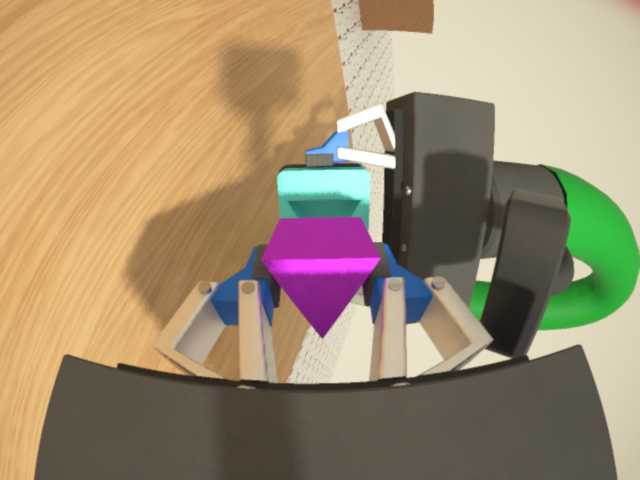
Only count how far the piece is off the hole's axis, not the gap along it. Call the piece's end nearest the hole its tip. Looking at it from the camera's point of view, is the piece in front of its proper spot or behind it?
behind
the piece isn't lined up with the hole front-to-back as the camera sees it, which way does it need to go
forward, toward the camera
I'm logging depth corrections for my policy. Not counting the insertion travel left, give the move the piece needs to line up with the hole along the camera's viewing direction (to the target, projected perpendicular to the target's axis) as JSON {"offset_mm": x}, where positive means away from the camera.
{"offset_mm": -1.2}
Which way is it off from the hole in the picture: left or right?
Left
